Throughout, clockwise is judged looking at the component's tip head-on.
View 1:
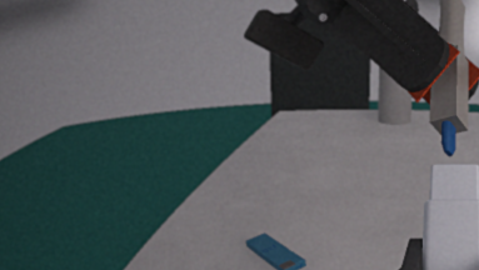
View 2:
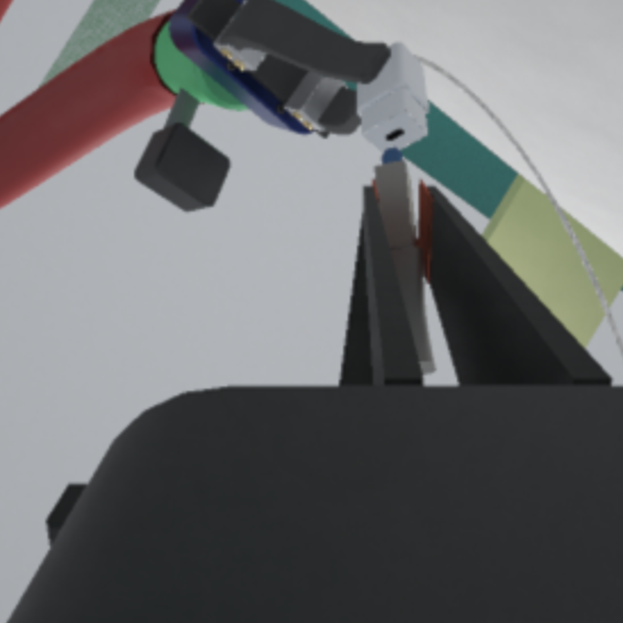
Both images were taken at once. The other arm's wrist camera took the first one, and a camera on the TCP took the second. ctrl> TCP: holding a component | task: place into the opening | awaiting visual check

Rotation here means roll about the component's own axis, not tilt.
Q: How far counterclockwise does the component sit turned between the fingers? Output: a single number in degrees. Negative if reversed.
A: -16
